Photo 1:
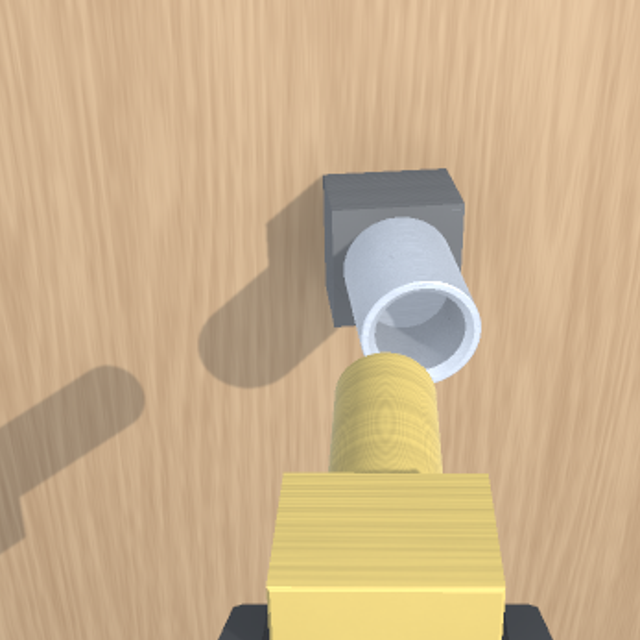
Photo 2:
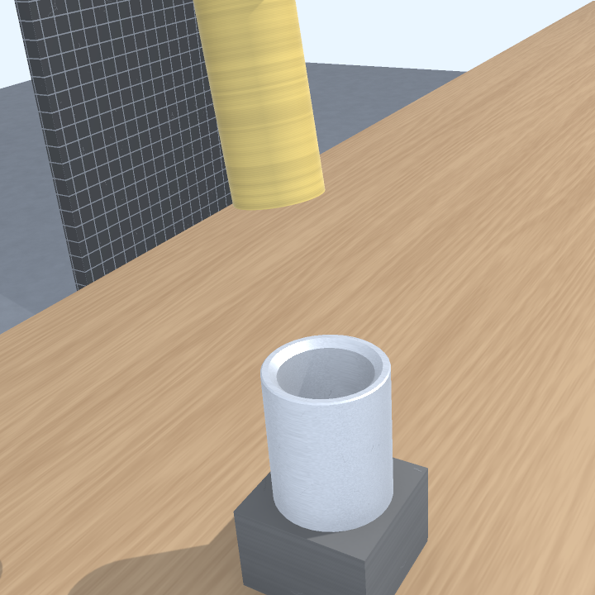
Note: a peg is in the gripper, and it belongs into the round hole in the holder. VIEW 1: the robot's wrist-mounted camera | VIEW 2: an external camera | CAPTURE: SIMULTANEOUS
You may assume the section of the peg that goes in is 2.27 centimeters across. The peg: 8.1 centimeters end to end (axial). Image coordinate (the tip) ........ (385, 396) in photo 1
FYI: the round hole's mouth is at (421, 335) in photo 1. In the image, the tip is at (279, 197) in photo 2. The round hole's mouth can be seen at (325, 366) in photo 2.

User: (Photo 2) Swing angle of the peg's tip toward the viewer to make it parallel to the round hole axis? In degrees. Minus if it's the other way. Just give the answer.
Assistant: -8
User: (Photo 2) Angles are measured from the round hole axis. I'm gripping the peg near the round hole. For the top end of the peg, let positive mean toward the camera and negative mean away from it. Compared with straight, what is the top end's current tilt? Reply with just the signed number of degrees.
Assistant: -8
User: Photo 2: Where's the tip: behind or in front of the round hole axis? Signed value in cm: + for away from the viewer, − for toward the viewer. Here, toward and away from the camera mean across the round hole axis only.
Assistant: 1.6
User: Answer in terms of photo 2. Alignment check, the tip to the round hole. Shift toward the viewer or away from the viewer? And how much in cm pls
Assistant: Toward, 1.6 cm
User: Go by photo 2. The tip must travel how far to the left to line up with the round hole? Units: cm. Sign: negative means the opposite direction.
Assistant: -0.8
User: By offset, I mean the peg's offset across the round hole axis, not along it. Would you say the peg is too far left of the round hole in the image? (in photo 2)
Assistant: Yes
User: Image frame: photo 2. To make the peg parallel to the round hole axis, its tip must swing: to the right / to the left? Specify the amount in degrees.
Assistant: Left, 5 deg
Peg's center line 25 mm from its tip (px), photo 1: (385, 462)
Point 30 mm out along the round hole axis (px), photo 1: (444, 401)
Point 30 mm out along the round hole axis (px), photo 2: (318, 256)
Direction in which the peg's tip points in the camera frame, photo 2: [0.16, 0.93, 0.33]
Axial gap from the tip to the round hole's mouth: 3.9 cm
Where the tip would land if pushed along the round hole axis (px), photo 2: (290, 336)
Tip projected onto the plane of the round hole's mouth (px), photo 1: (362, 309)
